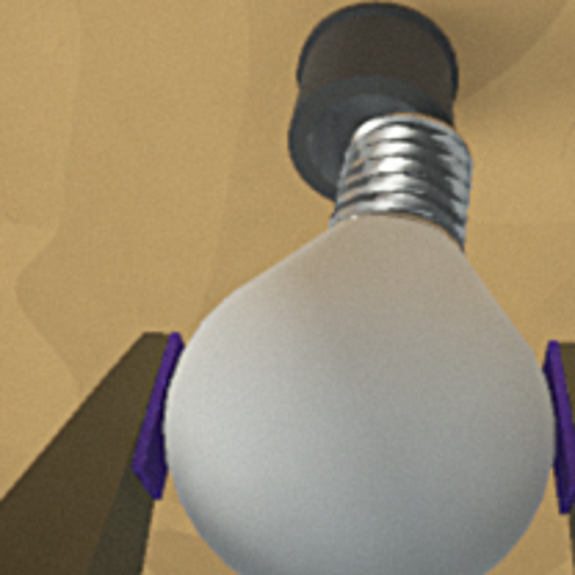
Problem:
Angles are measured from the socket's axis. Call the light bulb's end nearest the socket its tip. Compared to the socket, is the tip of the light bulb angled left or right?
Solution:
Right.

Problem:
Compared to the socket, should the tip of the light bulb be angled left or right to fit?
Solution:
Left.

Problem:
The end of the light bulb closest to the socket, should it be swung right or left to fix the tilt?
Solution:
It should be swung left.

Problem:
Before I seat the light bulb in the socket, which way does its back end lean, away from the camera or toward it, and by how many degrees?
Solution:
Away from the camera, by 10.4 degrees.

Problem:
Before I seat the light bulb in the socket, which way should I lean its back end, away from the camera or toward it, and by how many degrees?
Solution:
Toward the camera, by 10.4 degrees.

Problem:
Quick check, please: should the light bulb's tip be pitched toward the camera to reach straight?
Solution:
No

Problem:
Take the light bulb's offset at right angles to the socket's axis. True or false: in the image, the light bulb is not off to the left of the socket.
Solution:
True

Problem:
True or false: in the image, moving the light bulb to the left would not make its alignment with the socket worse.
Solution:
True

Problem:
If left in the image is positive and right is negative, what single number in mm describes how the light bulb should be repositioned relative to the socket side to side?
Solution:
+8.3 mm
